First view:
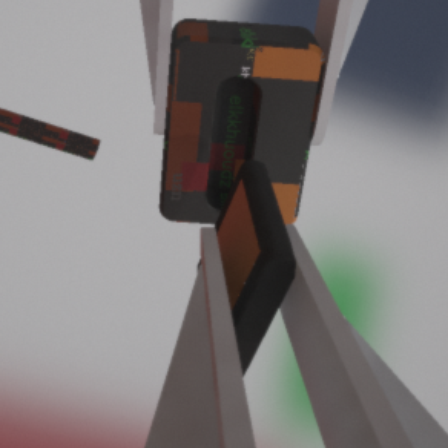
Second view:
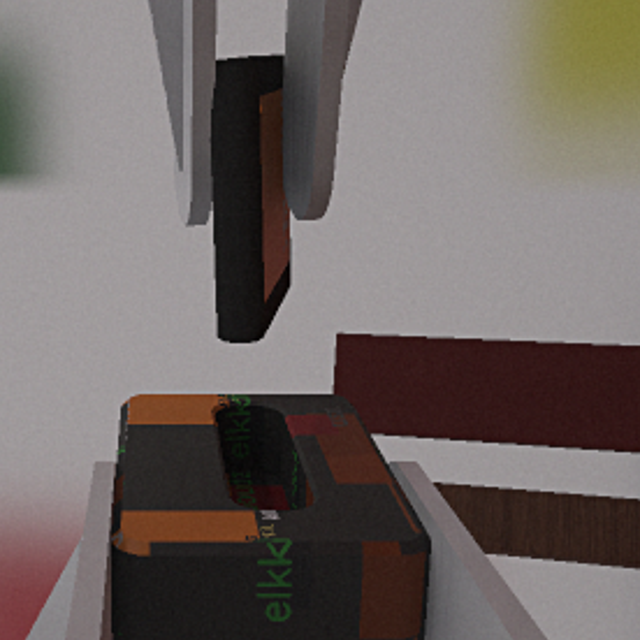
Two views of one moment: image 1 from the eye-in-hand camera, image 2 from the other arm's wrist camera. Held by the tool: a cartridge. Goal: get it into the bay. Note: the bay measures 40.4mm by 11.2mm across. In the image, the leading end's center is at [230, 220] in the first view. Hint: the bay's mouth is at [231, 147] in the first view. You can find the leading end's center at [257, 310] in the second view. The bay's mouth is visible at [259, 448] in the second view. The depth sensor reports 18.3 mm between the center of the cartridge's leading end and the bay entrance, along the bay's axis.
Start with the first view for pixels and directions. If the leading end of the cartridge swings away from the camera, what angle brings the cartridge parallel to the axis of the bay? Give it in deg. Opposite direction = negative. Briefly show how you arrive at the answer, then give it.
If it were straight, the cartridge would be seen about 34° from end-on
It's seen about 34° from end-on
Its rear end leans 34 - 34 = 0°
Answer: 0
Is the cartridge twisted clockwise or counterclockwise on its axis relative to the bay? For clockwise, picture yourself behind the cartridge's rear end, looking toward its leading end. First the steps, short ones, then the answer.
Across its leading end, its midline runs from [219, 217] to [241, 223]
Matched to the bay, that would run from [218, 219] to [242, 220]
So it's rolled about 15° clockwise
Answer: Clockwise
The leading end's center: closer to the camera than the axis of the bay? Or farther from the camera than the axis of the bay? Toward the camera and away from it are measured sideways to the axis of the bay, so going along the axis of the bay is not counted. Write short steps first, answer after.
The first view: leading end at [230, 220], bay at [231, 147]
The second view: leading end at [257, 310], bay at [259, 448]
Let g be the gap along the axis, d the offset away from the first view's camera, and s the offset to the right in the first view
s ≈ -2.7 mm
In the first view it looks 17.8 mm out along the axis: 0.46 g + 0.89 d + 0.01 s = 17.8
In the second view it looks 21.1 mm out along the axis: 0.93 g + 0.36 d - 0.12 s = 21.1
Solving: g = 18.2 mm, d = 10.6 mm
Answer: Farther
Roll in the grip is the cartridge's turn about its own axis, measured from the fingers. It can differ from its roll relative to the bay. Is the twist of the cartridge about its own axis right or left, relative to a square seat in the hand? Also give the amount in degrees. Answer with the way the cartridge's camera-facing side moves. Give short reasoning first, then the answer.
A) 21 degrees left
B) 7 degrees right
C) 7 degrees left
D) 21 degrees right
Across its leading end, its midline runs from [219, 217] to [241, 223]
Square in the fingers, that would run from [218, 220] to [242, 219]
So it's rolled about 21° right
Answer: D
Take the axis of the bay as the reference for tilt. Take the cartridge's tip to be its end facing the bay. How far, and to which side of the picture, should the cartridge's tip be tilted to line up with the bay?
3° to the right
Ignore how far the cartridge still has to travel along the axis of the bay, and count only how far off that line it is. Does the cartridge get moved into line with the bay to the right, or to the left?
right
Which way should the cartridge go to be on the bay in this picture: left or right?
right
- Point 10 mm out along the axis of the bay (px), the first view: [234, 166]
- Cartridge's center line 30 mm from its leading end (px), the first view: [246, 300]
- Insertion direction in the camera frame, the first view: [0.01, -0.42, 0.91]
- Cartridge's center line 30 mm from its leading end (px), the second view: [252, 114]
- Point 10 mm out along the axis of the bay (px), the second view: [261, 384]
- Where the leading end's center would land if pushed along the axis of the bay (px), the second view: [254, 421]
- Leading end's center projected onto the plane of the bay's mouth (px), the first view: [226, 182]
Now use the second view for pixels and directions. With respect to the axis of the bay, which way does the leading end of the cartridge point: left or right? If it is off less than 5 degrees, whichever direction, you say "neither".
neither
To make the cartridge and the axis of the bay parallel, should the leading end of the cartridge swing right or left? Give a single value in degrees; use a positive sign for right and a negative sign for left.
-3
